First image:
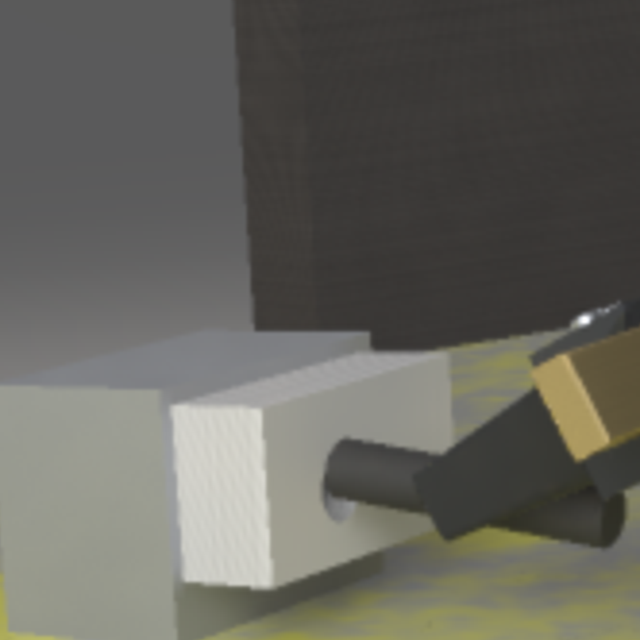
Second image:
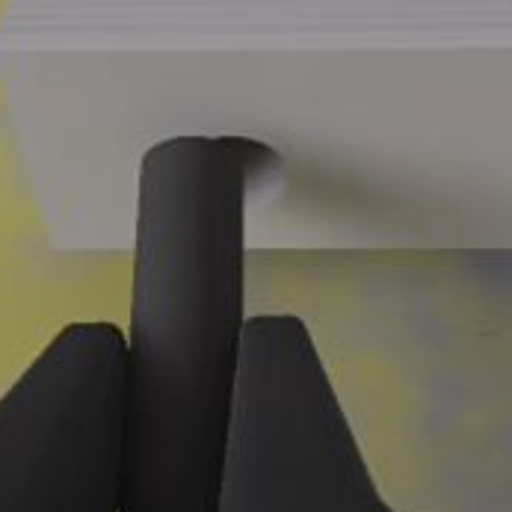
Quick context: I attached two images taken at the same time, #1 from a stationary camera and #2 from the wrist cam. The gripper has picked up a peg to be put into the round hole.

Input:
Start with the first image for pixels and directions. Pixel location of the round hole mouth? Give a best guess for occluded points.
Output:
(340, 488)
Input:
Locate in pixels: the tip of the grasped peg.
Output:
(338, 467)
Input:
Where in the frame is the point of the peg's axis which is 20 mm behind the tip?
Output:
(448, 487)
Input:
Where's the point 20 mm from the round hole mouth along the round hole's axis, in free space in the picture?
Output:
(447, 494)
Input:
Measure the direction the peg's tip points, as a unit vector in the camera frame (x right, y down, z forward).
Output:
[-0.78, -0.20, 0.60]
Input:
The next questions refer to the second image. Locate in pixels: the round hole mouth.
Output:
(234, 173)
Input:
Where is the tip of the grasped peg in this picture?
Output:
(193, 161)
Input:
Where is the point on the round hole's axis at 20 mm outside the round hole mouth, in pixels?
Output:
(218, 343)
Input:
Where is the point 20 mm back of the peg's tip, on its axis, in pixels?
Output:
(185, 352)
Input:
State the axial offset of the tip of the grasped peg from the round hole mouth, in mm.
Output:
2.2 mm
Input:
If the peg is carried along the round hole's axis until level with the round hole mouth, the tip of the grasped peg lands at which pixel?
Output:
(195, 144)
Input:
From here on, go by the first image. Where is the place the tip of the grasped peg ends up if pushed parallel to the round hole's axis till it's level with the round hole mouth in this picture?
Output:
(327, 466)
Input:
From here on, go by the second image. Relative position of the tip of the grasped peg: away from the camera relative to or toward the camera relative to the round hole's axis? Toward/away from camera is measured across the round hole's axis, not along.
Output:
toward
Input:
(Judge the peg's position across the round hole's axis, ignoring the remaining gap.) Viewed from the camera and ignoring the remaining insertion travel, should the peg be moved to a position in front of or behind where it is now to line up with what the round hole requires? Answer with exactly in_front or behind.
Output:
behind
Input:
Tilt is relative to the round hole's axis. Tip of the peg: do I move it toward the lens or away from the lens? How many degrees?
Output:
Away from the lens, 7°
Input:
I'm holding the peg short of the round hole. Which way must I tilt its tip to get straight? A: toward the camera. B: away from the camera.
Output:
B
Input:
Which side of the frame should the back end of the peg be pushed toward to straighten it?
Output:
Left
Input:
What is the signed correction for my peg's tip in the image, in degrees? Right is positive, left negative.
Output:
4°
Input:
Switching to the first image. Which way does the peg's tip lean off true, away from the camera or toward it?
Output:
Toward
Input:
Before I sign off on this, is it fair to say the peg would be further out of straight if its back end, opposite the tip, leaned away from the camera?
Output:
Yes
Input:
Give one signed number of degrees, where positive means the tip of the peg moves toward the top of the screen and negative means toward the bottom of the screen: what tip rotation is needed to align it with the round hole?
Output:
-7
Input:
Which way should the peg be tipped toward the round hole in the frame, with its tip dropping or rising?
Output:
dropping
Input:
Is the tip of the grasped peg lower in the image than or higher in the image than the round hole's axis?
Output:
higher
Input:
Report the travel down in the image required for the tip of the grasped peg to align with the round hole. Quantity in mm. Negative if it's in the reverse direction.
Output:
+3.4
